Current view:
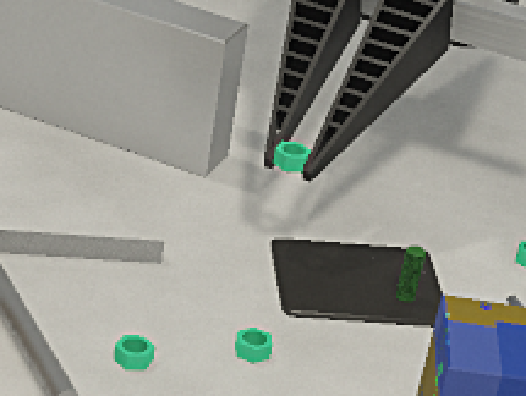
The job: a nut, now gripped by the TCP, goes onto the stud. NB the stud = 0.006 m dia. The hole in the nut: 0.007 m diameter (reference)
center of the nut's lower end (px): [291, 164]
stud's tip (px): [416, 250]
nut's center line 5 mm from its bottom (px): [293, 149]
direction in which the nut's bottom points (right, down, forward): [-0.15, 0.80, 0.58]
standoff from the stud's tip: 12.7 mm
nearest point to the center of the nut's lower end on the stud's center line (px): [425, 213]
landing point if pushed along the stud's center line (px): [284, 201]
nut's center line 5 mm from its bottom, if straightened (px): [293, 149]

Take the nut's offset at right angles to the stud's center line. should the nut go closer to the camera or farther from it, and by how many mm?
closer to the camera, 12.6 mm

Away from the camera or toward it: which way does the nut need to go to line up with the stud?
toward

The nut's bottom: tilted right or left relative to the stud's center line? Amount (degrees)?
0.0°

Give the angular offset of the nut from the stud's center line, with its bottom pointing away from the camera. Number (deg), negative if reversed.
0.0

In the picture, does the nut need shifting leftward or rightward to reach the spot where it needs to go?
It needs shifting rightward.

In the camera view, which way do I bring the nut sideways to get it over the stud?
To the right
